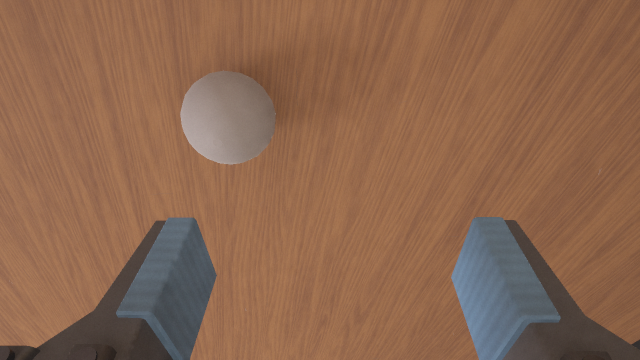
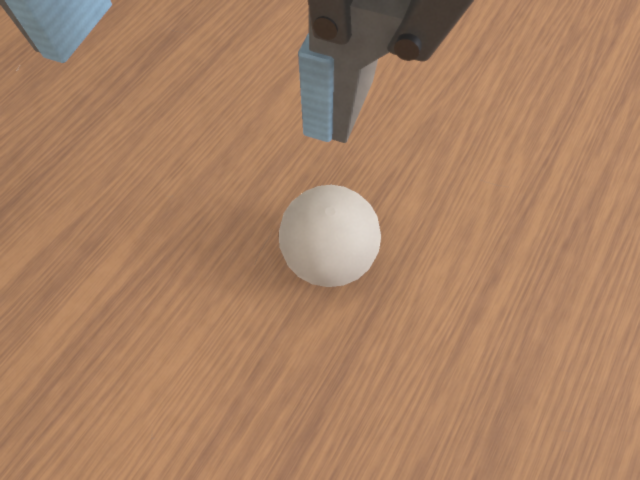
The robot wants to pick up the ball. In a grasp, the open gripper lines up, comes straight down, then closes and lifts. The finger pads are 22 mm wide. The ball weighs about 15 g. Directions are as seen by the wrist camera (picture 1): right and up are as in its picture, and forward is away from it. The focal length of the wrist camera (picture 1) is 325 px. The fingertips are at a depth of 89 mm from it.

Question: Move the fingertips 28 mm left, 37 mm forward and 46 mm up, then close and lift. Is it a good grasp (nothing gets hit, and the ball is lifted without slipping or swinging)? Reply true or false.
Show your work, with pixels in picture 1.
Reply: Open fingertips: [168, 110] and [344, 108]
Their height above the table: 20 mm
Way in: clear.
The fingers overlap it by 16 mm from their tips.
Width at the pads: 35 mm
Once gripped, the pads press on it about 10° from head-on.
Weight: about 15 g
Center of mass: [230, 118], 5 mm horizontally from the middle of where it's gripped
The pads can hold that.
Answer: true

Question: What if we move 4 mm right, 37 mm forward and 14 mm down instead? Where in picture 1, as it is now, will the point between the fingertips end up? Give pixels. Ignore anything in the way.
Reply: [338, 264]

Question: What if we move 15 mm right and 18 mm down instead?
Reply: [387, 315]
